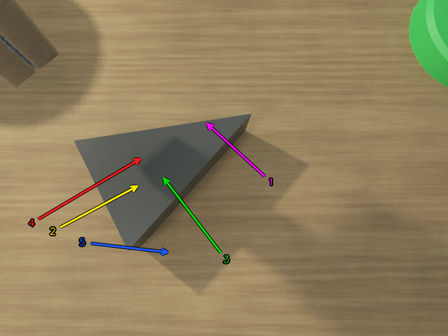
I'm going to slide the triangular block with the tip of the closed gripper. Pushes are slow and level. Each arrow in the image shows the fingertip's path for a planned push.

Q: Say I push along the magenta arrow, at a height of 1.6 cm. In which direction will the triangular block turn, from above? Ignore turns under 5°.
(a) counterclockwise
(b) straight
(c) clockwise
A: a
